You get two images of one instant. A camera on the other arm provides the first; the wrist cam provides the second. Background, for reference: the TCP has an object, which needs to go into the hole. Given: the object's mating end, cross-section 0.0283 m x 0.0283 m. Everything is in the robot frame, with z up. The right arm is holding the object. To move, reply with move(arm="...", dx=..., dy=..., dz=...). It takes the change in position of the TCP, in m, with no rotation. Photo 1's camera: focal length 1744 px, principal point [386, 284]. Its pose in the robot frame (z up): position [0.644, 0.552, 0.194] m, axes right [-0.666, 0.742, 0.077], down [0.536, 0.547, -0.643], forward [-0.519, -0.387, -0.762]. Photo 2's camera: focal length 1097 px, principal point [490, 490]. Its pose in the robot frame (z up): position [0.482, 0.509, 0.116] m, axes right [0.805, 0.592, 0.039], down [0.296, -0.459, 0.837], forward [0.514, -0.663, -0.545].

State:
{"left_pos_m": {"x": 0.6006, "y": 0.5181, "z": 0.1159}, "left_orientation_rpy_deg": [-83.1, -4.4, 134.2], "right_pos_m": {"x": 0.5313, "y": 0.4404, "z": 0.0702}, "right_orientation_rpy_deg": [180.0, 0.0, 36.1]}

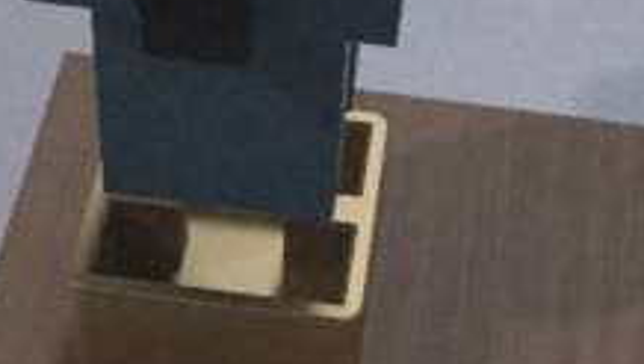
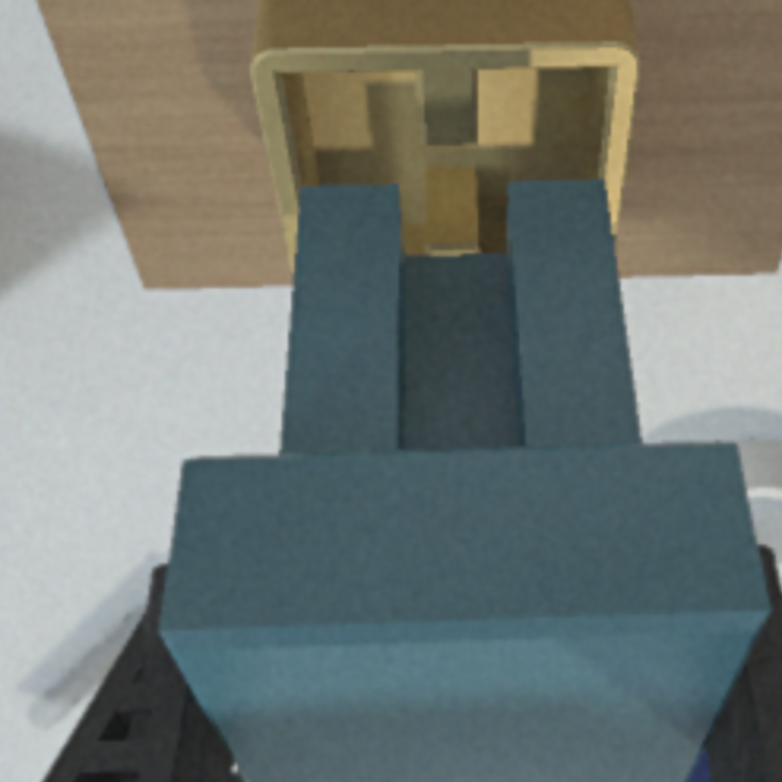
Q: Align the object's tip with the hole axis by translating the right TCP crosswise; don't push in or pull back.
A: move(arm="right", dx=-0.0003, dy=-0.0002, dz=0.0000)
